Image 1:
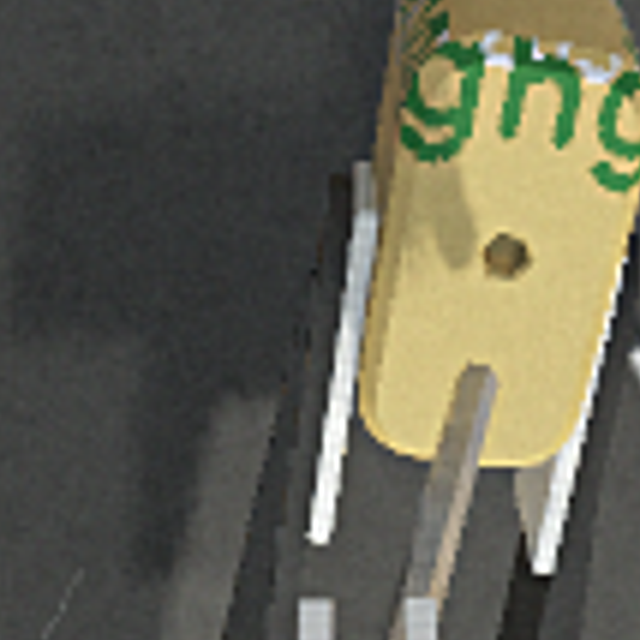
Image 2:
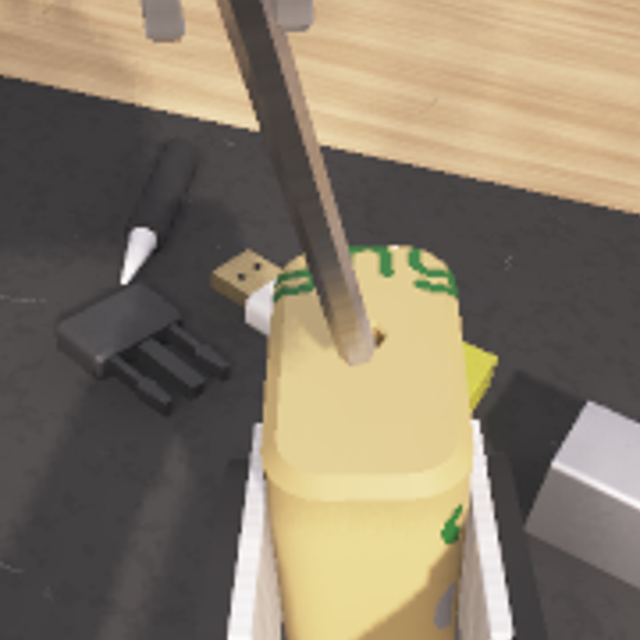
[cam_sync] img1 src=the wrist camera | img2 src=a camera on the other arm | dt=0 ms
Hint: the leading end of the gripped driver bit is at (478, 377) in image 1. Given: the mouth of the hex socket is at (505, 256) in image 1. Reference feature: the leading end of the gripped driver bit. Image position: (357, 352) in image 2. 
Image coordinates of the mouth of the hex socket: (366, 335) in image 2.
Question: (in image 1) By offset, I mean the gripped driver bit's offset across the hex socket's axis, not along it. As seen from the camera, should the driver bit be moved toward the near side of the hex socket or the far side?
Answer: near

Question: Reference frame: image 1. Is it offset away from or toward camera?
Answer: Away

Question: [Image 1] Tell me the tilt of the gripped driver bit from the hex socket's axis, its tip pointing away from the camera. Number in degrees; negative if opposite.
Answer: -8.7

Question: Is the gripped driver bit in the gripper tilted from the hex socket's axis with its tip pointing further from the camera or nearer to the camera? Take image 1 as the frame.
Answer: nearer

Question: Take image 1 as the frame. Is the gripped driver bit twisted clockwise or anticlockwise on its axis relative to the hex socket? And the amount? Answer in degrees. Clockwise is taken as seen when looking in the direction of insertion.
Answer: Hard to tell from this view: somewhere between 2.0 degrees clockwise and 33.0 degrees anticlockwise. A closer look or another angle would help.

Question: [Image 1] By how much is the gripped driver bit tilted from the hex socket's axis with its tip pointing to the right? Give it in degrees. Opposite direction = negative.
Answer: 13.1
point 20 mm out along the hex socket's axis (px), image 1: (522, 385)
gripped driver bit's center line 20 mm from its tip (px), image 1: (428, 561)
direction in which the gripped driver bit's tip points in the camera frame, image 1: [0.21, -0.74, 0.64]
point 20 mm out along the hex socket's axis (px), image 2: (362, 132)
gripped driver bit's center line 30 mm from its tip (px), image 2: (259, 40)
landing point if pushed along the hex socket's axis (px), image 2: (358, 393)
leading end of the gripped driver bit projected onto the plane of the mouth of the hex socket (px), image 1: (475, 349)

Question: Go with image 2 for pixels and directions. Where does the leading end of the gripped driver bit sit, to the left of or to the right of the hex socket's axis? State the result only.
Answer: left

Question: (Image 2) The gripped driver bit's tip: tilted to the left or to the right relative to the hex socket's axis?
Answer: right

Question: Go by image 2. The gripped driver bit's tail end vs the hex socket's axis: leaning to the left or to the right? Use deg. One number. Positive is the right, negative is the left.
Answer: -9.9
